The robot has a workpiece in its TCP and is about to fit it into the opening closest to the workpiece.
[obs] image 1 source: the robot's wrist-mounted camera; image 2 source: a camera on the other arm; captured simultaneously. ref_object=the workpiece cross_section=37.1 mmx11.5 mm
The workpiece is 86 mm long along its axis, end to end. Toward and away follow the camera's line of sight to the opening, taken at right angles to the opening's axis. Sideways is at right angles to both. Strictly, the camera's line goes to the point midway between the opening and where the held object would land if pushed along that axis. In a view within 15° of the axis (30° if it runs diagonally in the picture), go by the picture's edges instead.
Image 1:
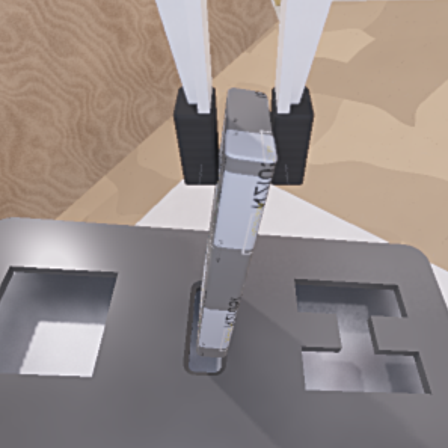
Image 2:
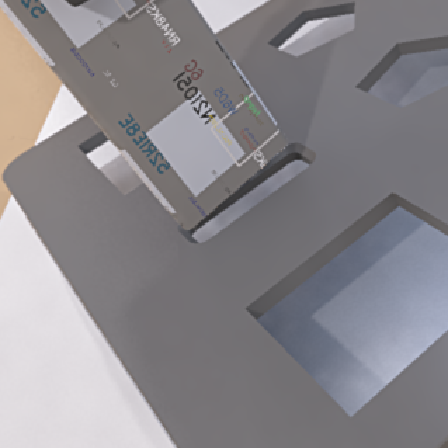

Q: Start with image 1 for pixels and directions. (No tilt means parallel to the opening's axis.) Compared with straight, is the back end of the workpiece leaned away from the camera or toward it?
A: Away from the camera
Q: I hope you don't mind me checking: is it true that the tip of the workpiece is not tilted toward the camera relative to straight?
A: No
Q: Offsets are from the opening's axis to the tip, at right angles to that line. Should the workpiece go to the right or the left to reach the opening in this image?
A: The left
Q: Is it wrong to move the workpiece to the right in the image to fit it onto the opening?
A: Yes
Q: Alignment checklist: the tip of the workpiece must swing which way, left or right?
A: right
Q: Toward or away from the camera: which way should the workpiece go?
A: Toward the camera
